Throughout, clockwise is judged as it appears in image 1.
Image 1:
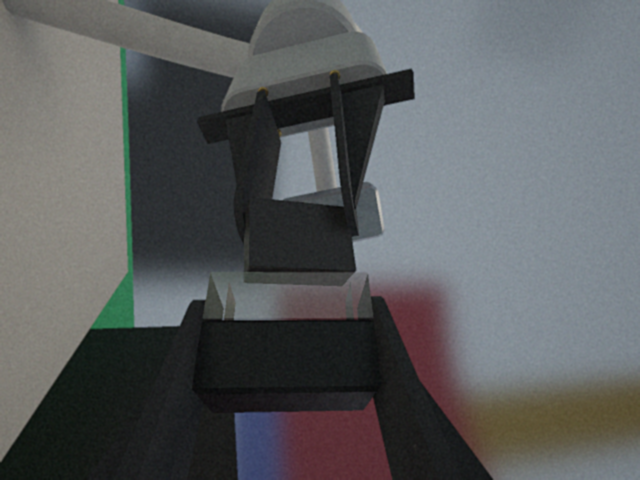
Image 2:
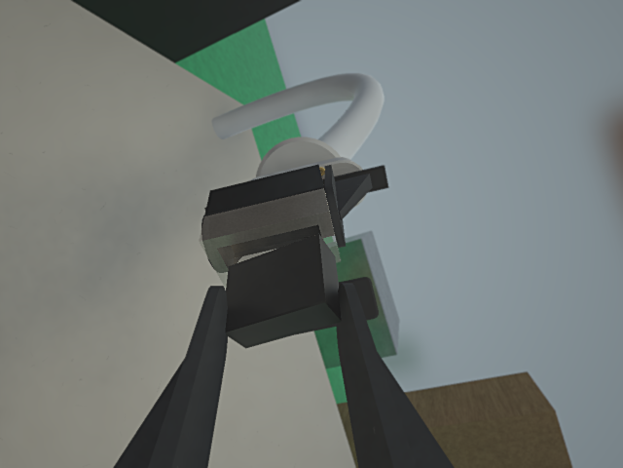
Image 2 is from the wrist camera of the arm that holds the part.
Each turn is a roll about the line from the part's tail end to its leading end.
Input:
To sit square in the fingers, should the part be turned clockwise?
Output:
no
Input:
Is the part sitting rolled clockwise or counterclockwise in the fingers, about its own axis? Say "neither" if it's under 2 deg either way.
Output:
clockwise
